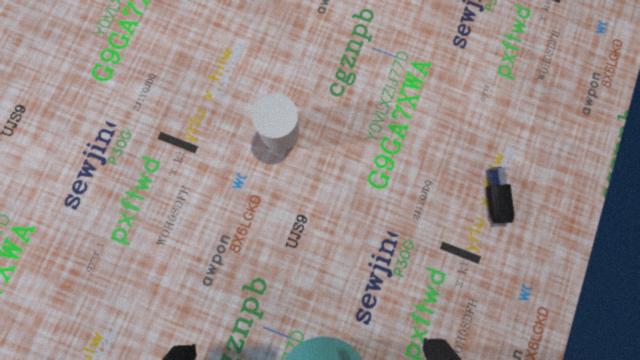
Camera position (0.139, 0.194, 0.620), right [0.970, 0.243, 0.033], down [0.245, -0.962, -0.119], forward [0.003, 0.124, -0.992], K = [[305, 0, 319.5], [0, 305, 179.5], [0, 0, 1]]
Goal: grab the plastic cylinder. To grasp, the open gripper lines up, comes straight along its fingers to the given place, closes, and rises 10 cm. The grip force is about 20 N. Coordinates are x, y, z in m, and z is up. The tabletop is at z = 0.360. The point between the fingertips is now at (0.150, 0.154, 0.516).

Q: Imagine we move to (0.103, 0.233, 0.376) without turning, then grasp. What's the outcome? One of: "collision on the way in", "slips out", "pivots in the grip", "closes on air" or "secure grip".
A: closes on air

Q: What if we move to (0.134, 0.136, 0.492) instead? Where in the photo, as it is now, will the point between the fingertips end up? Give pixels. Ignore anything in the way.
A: (259, 358)

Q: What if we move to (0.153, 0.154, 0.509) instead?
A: (319, 340)
